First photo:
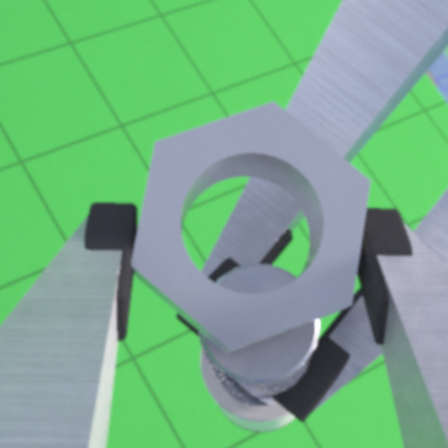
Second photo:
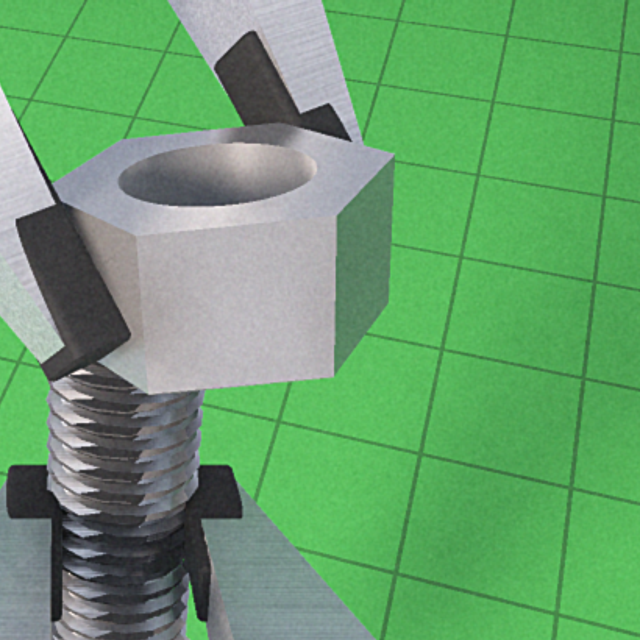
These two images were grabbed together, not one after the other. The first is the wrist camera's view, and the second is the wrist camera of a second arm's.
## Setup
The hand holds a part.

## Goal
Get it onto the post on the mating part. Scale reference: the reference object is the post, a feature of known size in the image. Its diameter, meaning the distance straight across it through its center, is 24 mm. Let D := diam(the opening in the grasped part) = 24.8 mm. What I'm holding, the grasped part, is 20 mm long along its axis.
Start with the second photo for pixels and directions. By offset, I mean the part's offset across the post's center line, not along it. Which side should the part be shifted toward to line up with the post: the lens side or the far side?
the far side

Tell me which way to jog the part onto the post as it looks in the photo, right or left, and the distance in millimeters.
Left, 13 millimeters

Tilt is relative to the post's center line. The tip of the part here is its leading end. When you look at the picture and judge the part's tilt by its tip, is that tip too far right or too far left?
The tip is too far right.
